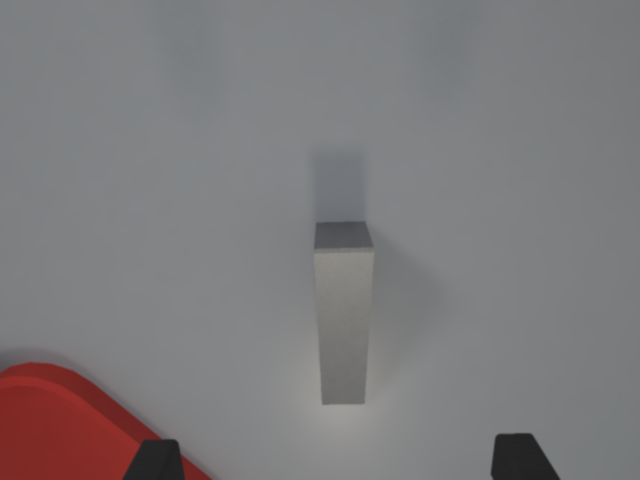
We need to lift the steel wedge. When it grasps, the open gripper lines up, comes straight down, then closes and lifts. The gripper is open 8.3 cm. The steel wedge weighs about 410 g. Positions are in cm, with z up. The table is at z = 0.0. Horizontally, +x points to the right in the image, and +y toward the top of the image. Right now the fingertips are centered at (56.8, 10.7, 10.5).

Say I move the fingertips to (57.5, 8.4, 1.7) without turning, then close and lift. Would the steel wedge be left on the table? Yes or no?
No

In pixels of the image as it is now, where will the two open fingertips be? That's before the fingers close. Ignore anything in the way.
(259, 348) and (429, 345)

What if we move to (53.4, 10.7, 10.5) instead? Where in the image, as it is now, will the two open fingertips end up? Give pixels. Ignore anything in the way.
(56, 458) and (362, 453)

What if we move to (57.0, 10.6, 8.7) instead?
(207, 416) and (475, 411)
